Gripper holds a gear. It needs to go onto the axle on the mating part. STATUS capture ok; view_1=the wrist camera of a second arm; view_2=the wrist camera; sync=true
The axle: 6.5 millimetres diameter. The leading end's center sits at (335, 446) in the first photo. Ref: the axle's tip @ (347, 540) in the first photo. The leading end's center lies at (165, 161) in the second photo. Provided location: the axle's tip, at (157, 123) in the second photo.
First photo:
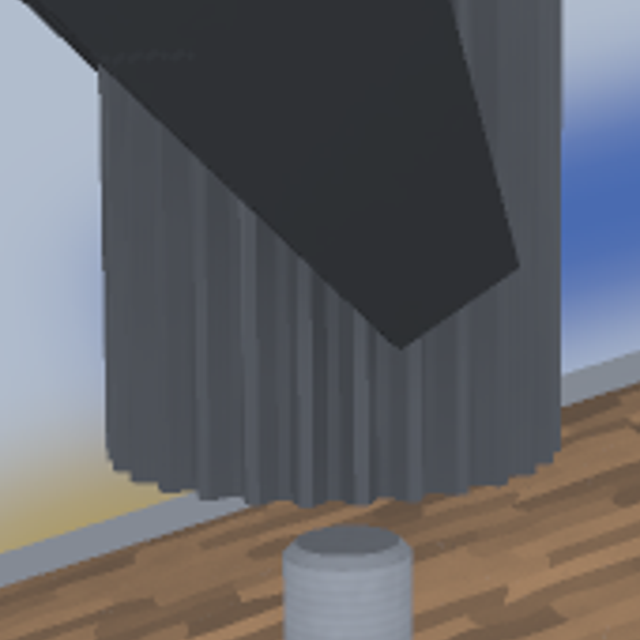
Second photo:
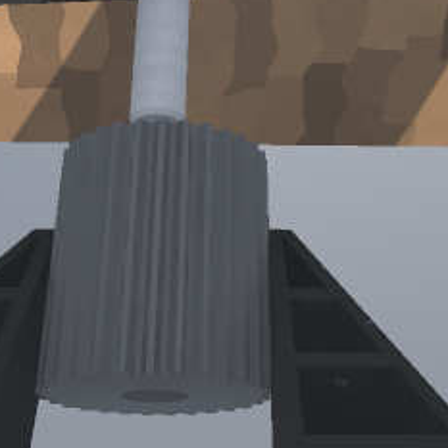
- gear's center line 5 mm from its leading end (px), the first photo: (335, 348)
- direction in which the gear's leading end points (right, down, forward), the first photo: [0.00, 1.00, 0.10]
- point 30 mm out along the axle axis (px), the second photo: (140, 420)
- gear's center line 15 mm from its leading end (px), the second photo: (159, 303)
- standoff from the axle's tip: 5 mm
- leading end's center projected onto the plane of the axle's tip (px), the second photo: (167, 122)
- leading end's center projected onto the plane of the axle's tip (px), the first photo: (336, 533)
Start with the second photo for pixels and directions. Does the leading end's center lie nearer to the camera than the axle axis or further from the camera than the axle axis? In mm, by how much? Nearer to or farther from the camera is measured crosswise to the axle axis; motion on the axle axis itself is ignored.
0 mm
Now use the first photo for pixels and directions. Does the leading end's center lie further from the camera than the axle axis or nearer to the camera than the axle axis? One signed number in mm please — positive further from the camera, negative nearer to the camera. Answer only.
1
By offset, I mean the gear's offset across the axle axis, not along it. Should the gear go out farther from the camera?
No
